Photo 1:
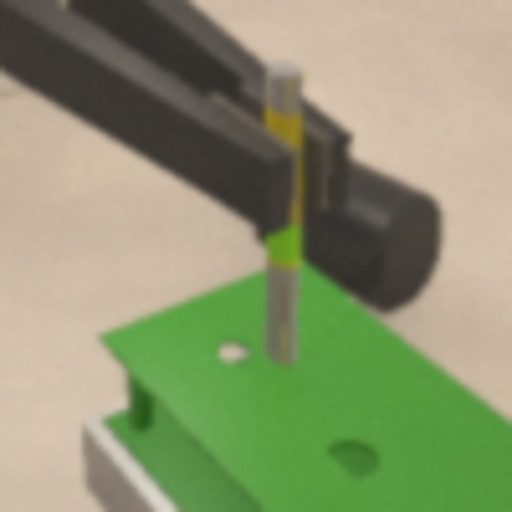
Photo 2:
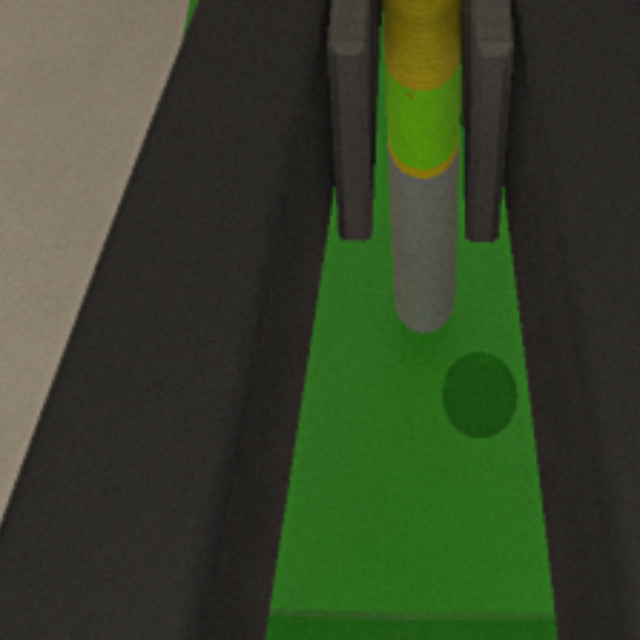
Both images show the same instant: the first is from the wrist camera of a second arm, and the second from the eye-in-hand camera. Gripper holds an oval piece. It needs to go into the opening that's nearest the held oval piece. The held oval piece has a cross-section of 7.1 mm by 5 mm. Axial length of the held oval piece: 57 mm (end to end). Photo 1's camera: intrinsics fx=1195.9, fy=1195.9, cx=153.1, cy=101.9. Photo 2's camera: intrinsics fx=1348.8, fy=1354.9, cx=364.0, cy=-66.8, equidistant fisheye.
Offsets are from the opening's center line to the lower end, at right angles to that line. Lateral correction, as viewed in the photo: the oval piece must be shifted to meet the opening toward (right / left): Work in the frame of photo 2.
Right
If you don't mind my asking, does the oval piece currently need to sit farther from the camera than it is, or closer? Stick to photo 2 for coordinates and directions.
closer
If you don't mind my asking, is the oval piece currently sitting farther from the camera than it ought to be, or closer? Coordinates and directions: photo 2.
farther
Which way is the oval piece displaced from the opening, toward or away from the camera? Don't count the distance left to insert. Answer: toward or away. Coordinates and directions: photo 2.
away
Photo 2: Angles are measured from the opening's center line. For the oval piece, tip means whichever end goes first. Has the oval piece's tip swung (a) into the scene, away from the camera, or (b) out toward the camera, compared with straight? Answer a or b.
a
